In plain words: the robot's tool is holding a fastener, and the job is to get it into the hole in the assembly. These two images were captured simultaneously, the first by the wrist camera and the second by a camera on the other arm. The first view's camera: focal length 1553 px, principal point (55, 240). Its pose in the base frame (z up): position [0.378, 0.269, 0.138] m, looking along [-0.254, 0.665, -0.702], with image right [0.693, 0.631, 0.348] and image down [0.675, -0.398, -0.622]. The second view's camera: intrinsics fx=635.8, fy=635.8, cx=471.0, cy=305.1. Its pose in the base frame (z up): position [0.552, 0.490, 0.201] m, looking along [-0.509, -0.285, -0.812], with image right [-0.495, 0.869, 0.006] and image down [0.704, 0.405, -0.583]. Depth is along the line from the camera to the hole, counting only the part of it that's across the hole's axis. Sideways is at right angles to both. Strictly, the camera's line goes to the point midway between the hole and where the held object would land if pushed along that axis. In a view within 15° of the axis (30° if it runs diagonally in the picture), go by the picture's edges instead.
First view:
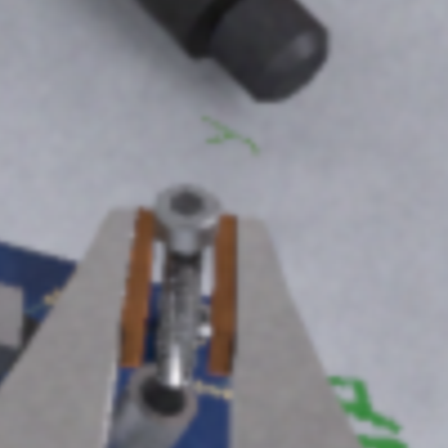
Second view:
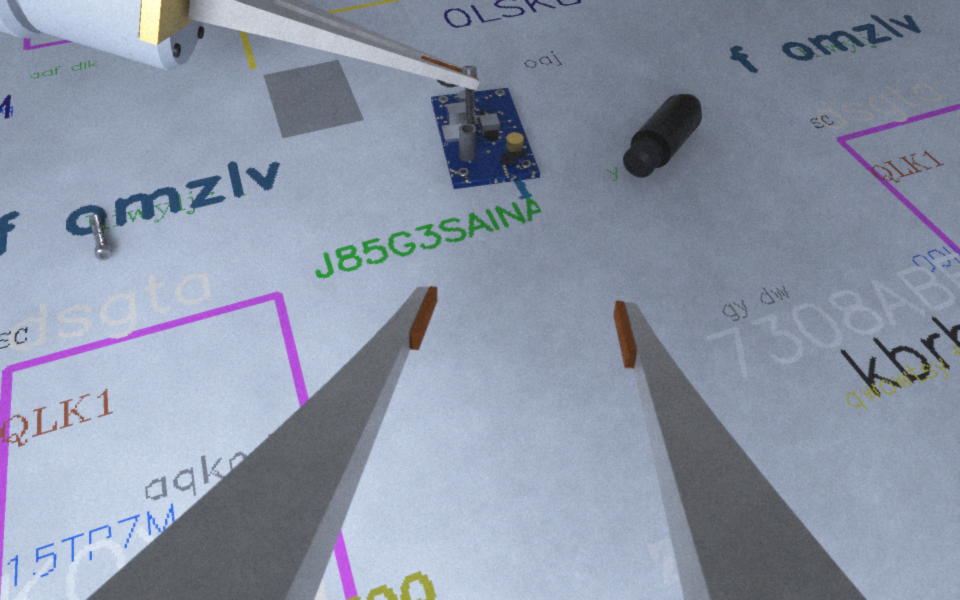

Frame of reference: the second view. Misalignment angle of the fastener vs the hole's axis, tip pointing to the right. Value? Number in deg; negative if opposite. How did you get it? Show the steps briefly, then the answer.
Tip at (470, 123)
20 mm back along its center line: (469, 76)
If it were straight, that would be at (470, 84)
The difference has a component of 0.8 px to the left
At about 2.41 px/mm, that's 0.8 / 2.41 = 0.3 mm
Its upper end leans asin(0.3 / 20) = 1° that way, so its tip points to the right
Final answer: 1
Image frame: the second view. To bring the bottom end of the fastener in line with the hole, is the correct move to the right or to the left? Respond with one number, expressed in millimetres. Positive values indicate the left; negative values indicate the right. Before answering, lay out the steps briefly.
Tip at (470, 123), hole at (467, 128)
Gap along the axis ≈ 2.5 mm
Pushed straight in, it lands at (470, 128)
Its miss has a component of 2.7 px to the right
Scale that way ≈ 2.27 px/mm
Offset = 2.7 / 2.27 = 1.2 mm
Final answer: 1.2
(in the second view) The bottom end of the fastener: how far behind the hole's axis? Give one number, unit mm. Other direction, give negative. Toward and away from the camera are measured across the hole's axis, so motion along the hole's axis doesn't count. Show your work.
The second view: tip at (470, 123), hole at (467, 128)
The first view: tip at (174, 373), hole at (163, 395)
Let g be the gap along the axis, d the offset away from the second view's camera, and s the offset to the right in the second view
s ≈ 1.2 mm
In the second view it looks 2.0 mm out along the axis: 0.78 g + 0.63 d = 2.0
In the first view it looks -0.4 mm across the axis (right is positive): -0.95 d - 0.31 s = -0.4
Solving: g = 2.5 mm, d = 0.0 mm
Final answer: 0.0
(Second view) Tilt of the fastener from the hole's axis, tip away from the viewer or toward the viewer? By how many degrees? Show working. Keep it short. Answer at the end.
If it were straight, the fastener would be seen about 52° from end-on
It's seen about 72° from end-on
Its upper end leans 72 - 52 = 20° away from the viewer, so its tip points toward the viewer
Final answer: toward, 20°
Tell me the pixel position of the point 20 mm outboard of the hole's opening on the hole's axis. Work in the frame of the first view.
(247, 278)
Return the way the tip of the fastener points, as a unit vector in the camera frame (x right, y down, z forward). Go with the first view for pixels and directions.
[0.00, 0.71, 0.71]
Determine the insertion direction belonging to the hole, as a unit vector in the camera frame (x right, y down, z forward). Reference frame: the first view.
[-0.35, 0.62, 0.70]
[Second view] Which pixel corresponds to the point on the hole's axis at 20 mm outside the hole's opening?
(467, 89)
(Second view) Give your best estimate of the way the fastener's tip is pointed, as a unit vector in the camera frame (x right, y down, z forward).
[0.01, 0.83, 0.55]
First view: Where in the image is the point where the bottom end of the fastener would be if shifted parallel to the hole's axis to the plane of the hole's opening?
(164, 386)
